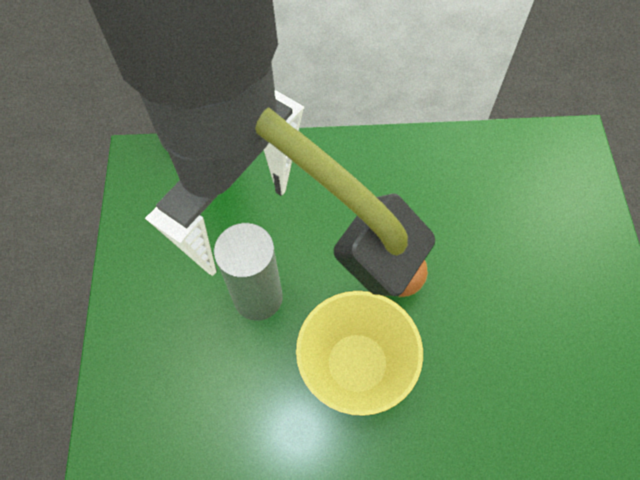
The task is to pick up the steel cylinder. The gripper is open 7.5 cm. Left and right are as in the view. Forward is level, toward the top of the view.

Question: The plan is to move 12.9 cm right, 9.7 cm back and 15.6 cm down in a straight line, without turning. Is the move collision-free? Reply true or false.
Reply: false
